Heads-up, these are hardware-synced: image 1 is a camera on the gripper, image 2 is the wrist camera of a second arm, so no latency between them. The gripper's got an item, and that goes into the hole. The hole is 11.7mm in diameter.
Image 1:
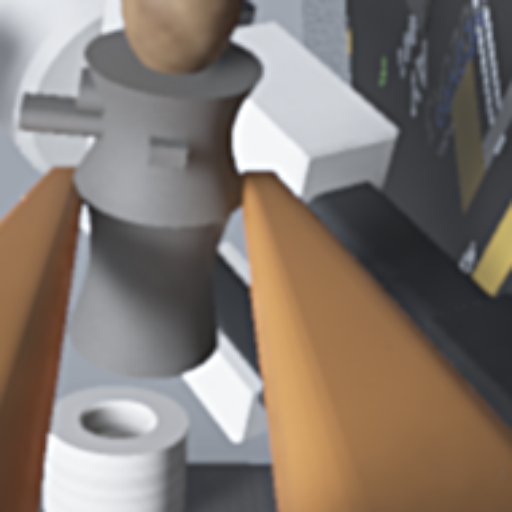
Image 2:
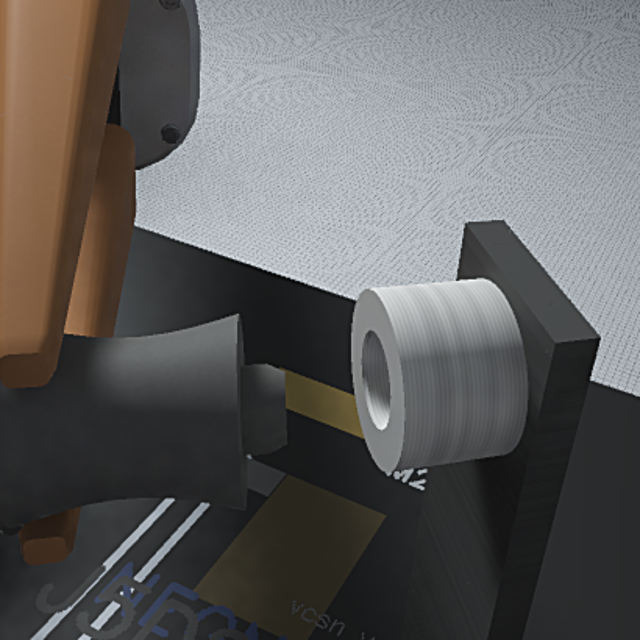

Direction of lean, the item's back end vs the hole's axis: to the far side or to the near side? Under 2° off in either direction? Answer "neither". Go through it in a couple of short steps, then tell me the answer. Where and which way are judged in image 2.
If it were straight, the item would be seen about 80° from end-on
It's seen about 90° from end-on
Its back end leans 90 - 80 = 10° to the far side, so its leading end points to the near side
Answer: Far side

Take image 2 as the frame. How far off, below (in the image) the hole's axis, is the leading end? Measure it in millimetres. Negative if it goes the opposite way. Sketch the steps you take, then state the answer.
Leading end at (285, 407), hole at (375, 379)
Gap along the axis ≈ 11.2 mm
Pushed straight in, it lands at (371, 396)
Its miss has a component of 16.3 px toward the bottom of the picture
Scale that way ≈ 7.88 px/mm
Offset = 16.3 / 7.88 = 2.1 mm
Answer: 2.1

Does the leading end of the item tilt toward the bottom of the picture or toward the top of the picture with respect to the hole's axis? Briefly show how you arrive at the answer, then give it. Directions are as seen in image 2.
Leading end at (285, 407)
30 mm back along its center line: (37, 422)
If it were straight, that would be at (29, 440)
The difference has a component of 16.9 px toward the top of the picture
At about 8.55 px/mm, that's 16.9 / 8.55 = 2.0 mm
Its back end leans asin(2.0 / 30) = 4° that way, so its leading end points toward the bottom of the picture
Answer: Down

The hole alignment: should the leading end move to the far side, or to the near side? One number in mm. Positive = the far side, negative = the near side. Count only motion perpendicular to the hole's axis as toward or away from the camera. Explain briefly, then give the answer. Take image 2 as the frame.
Image 2: leading end at (285, 407), hole at (375, 379)
Image 1: leading end at (141, 359), hole at (117, 419)
Let g be the gap along the axis, d the offset away from image 2's camera, and s the offset downward in image 2
s ≈ 2.1 mm
In image 2 it looks 11.6 mm out along the axis: 0.96 g + 0.27 d = 11.6
In image 1 it looks 3.5 mm across the axis (right is positive): 0.65 d + 0.76 s = 3.5
Solving: g = 11.3 mm, d = 2.9 mm
Answer: -2.9
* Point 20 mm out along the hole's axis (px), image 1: (120, 306)
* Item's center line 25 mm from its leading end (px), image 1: (156, 225)
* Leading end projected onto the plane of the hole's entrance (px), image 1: (138, 422)

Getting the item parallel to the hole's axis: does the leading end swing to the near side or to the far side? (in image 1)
Near side

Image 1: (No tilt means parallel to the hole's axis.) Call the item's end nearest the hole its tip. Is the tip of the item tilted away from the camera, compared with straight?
Yes

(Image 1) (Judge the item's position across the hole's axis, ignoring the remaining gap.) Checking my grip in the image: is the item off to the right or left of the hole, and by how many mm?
Right, 3.5 mm

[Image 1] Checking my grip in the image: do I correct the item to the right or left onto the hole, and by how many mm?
Left, 3.5 mm
